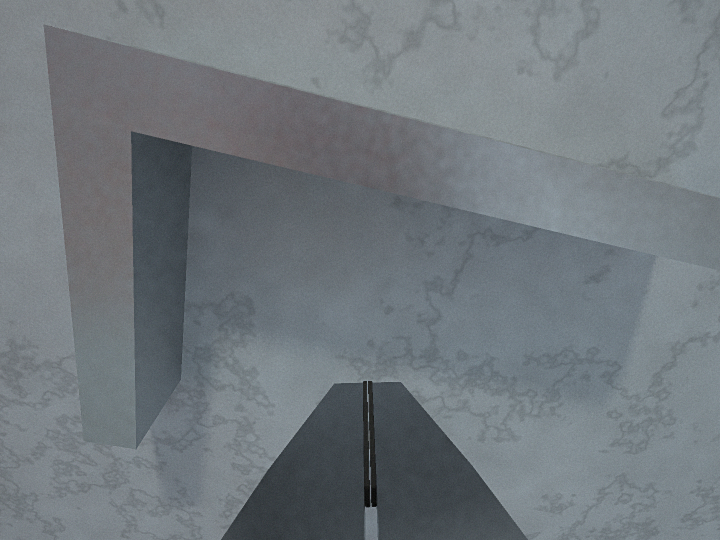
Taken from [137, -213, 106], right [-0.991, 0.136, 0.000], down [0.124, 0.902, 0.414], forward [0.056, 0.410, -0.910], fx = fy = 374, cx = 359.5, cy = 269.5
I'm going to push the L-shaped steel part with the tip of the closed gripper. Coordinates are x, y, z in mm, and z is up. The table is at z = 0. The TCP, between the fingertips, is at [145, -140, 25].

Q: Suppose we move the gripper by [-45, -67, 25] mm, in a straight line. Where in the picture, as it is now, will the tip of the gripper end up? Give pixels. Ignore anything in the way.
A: [634, 114]

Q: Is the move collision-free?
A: Yes.

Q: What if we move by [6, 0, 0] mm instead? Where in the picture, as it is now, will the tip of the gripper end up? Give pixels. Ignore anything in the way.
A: [345, 393]

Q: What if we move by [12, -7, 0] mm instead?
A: [320, 376]
